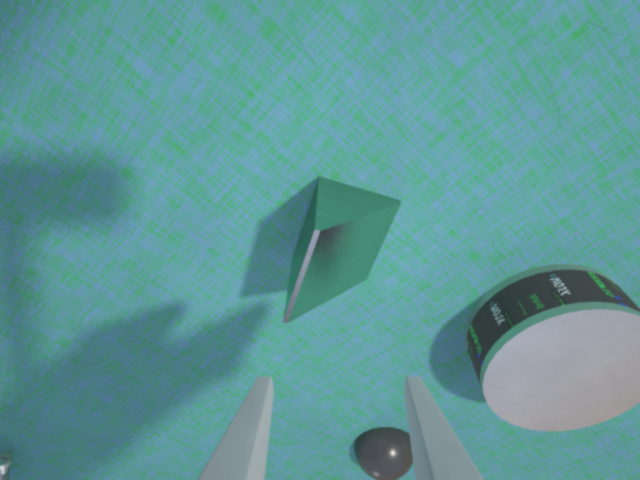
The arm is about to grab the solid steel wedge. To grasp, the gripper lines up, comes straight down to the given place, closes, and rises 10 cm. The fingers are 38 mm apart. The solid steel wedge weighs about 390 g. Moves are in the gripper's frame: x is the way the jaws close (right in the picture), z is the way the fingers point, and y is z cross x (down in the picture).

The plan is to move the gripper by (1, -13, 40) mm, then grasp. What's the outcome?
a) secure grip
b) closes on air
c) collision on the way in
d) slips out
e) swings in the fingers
b

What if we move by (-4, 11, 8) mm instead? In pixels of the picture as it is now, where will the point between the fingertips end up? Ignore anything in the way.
(326, 385)

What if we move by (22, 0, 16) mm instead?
(407, 342)
